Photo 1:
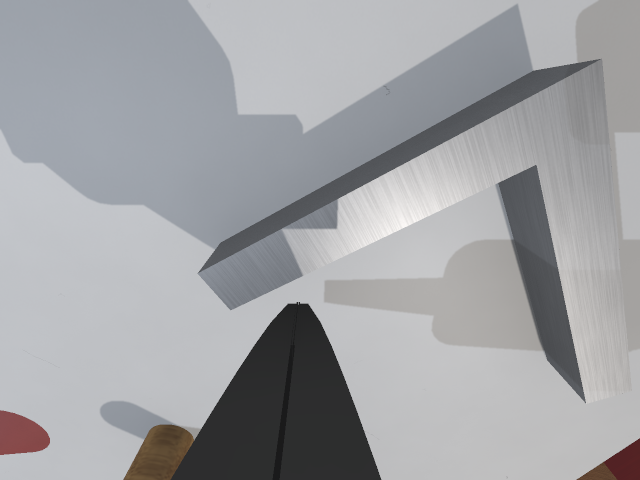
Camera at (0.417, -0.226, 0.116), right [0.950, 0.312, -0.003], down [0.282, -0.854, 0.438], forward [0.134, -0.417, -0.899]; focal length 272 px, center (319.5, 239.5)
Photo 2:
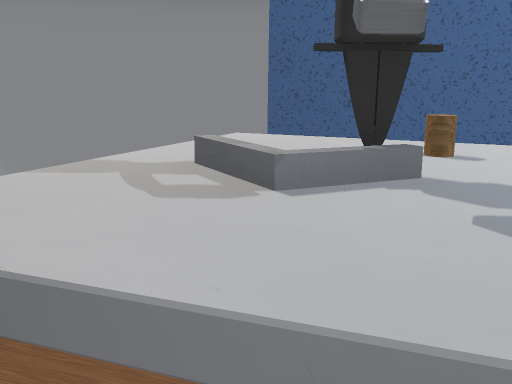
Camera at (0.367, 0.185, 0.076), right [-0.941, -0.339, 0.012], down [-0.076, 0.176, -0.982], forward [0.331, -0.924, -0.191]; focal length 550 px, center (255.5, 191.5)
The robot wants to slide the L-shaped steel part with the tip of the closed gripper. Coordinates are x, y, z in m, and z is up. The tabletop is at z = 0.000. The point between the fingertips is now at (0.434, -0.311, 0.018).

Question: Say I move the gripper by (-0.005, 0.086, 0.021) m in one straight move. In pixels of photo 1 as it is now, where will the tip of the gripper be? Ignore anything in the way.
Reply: (367, 118)

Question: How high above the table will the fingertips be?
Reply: 0.038 m

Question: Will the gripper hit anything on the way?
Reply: Yes

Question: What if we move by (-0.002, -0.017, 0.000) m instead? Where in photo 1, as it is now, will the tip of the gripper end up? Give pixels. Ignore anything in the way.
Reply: (286, 338)
